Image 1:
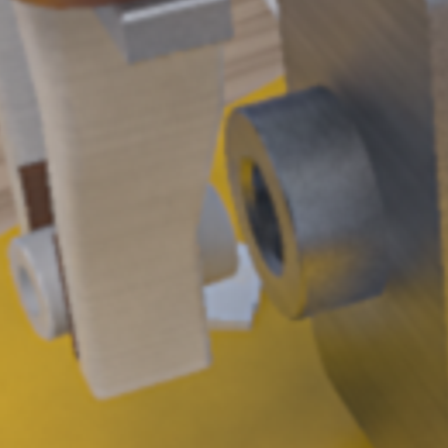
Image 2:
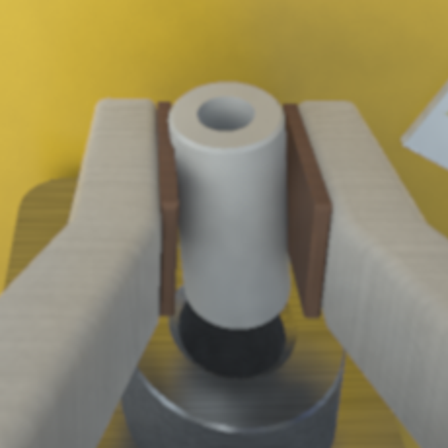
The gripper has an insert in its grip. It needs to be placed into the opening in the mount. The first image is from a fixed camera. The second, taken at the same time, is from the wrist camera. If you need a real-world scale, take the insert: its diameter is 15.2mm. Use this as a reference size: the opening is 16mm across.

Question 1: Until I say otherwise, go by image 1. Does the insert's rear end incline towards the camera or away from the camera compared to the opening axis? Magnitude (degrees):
Towards, 5.5°

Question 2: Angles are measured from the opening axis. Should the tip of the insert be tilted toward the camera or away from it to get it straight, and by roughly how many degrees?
Toward the camera, 5.5°

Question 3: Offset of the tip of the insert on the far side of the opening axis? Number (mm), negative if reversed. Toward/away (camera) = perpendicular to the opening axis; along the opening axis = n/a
0

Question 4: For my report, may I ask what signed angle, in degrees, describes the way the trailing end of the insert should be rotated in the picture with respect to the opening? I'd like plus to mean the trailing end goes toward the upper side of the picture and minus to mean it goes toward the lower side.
+2.8°

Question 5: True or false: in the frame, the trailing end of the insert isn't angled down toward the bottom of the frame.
False
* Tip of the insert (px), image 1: (215, 227)
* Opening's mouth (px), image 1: (261, 215)
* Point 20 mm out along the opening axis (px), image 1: (130, 252)
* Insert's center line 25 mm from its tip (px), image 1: (54, 282)
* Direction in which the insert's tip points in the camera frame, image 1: [0.86, -0.31, 0.40]
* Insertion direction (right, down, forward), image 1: [0.91, -0.27, 0.32]
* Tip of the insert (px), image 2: (236, 282)
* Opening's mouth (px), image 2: (232, 320)
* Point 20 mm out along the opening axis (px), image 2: (239, 209)
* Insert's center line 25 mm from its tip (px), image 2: (227, 137)
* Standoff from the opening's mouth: 7 mm
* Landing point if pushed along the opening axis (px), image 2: (233, 319)
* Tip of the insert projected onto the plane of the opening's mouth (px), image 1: (260, 215)
